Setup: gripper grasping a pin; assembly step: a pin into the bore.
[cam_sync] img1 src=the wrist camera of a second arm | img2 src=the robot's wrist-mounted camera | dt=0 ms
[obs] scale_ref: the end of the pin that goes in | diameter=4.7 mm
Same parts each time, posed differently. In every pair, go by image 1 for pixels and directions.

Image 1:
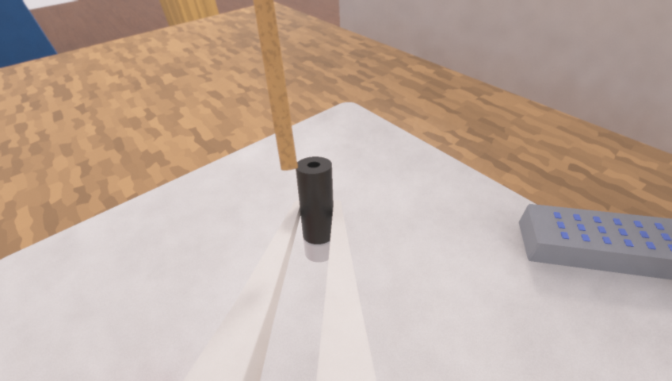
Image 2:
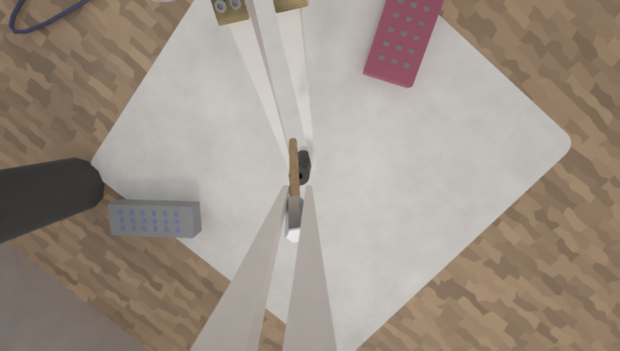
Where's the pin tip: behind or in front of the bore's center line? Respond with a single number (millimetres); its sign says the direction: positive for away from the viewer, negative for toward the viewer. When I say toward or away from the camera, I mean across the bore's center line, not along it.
-26.2
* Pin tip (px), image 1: [289, 168]
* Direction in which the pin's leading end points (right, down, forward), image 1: [0.10, 0.94, 0.32]
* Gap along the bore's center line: 13.3 mm

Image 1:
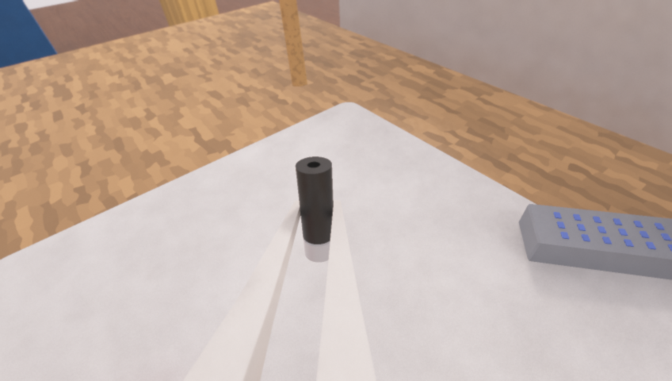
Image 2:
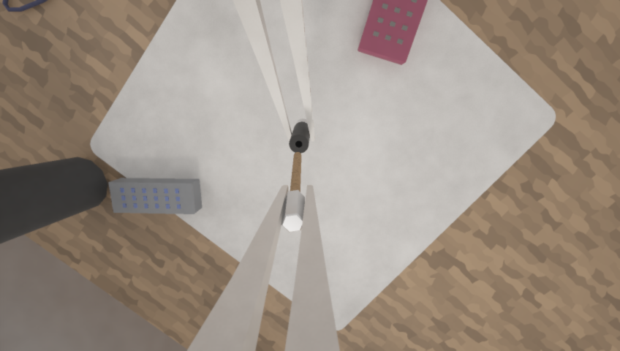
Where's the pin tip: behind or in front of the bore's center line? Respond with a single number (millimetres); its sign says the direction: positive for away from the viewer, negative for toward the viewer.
-2.4
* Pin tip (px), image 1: [299, 84]
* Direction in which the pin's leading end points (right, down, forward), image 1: [0.08, 0.83, 0.55]
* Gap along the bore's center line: 29.7 mm

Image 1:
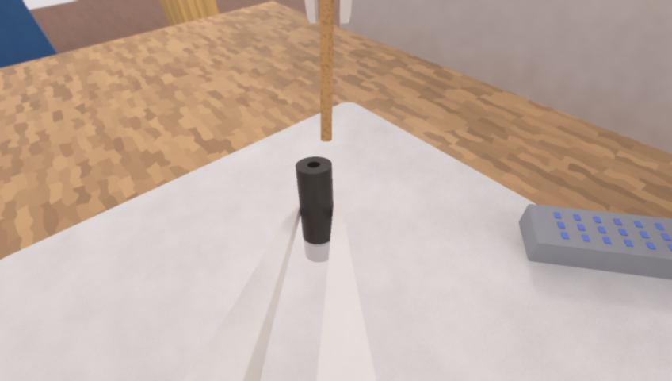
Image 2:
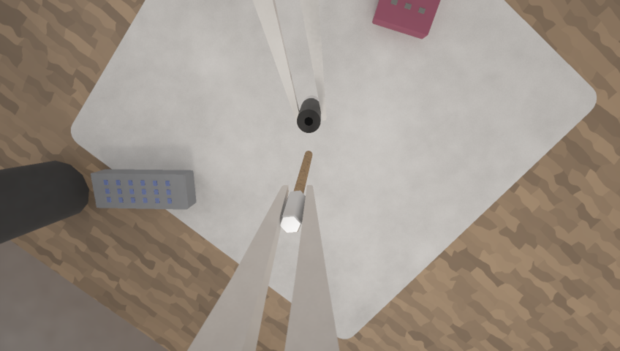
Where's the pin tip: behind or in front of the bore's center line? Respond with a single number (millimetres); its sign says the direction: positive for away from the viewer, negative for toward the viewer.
18.3
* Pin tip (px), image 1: [326, 139]
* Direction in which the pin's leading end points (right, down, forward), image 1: [-0.03, 0.83, 0.55]
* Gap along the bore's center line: 1.8 mm

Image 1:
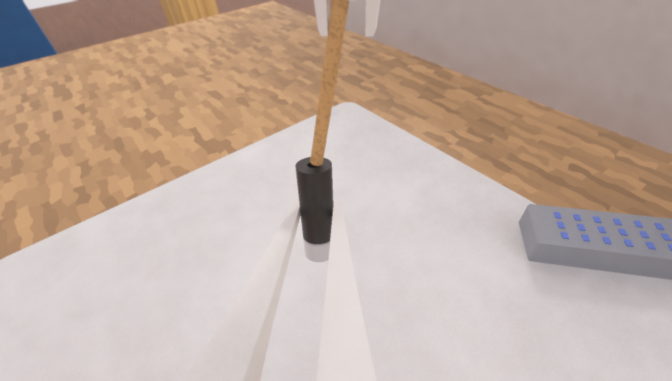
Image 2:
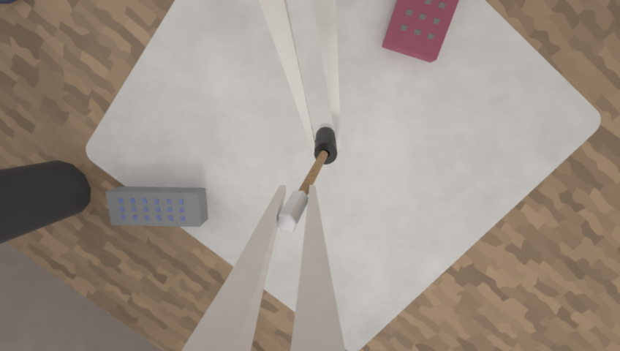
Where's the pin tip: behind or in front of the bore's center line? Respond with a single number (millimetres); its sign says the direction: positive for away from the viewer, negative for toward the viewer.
-0.3
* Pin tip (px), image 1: [316, 162]
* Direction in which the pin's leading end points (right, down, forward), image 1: [-0.17, 0.81, 0.56]
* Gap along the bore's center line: 1.1 mm

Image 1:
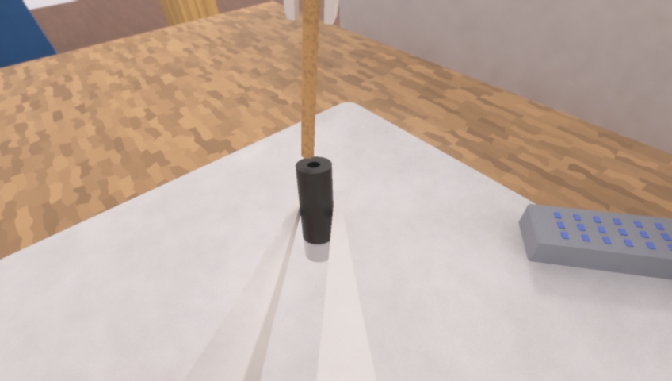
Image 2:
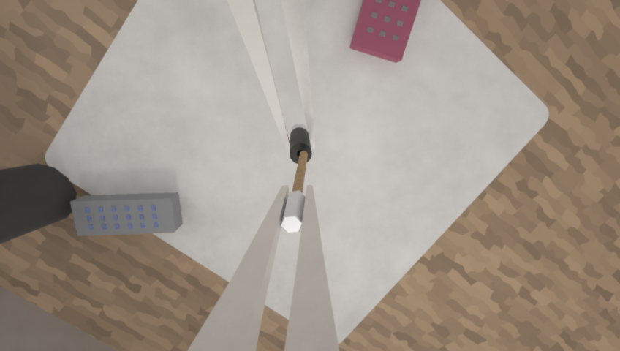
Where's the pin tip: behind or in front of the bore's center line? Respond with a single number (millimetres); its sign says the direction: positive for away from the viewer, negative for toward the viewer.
-0.6
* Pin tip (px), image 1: [307, 155]
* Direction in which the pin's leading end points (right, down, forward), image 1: [-0.08, 0.82, 0.57]
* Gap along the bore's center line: 4.3 mm

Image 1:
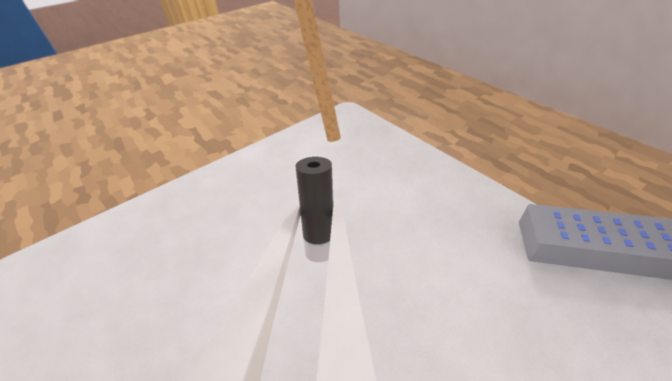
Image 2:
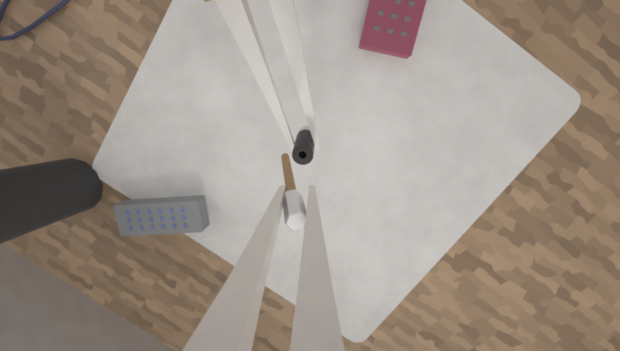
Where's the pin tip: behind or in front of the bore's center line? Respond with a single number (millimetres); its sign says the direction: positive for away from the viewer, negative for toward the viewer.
-6.6
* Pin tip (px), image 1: [334, 138]
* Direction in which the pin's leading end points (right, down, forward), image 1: [0.20, 0.83, 0.52]
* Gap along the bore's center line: 12.7 mm
